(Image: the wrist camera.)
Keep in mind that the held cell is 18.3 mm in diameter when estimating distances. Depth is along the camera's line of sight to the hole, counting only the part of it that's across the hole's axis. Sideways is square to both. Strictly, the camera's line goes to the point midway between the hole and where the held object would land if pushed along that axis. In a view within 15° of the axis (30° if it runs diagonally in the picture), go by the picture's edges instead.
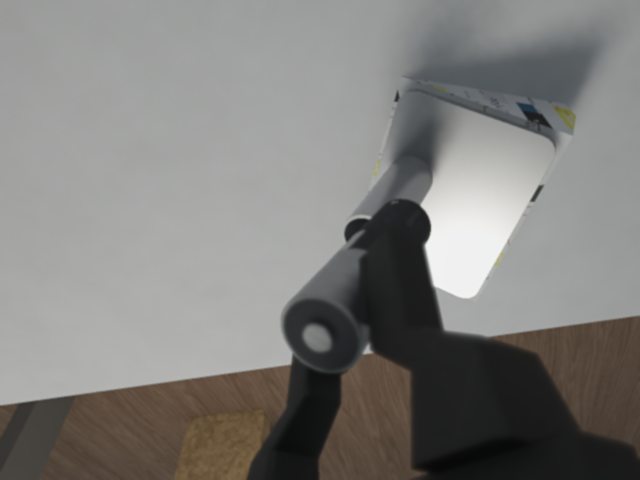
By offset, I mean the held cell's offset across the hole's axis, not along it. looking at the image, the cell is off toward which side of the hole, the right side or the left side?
the right side
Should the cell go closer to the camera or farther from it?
Farther
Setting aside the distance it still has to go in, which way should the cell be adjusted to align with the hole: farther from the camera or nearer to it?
Farther
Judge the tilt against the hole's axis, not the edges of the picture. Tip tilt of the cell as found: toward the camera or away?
As found, the tip is tilted 12° away from the camera.
